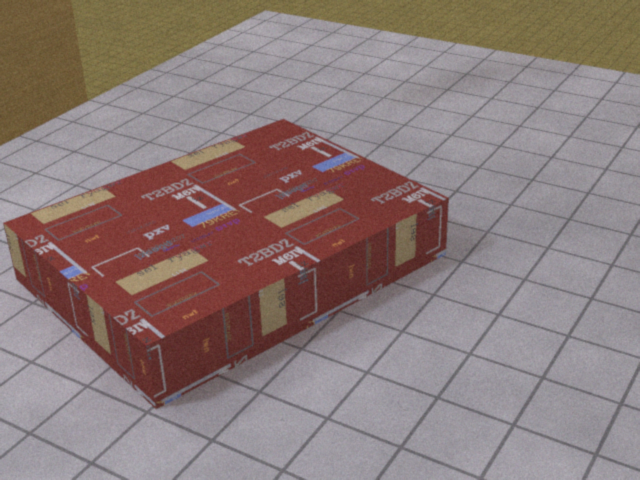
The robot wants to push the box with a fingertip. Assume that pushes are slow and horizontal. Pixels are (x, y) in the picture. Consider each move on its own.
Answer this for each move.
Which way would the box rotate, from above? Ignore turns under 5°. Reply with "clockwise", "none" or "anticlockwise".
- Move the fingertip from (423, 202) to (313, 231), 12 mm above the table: none
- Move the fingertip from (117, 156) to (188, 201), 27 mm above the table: none
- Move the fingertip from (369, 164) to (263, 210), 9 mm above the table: anticlockwise
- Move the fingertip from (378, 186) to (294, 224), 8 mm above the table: none
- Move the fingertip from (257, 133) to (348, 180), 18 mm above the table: clockwise
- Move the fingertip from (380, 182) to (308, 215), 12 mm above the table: none
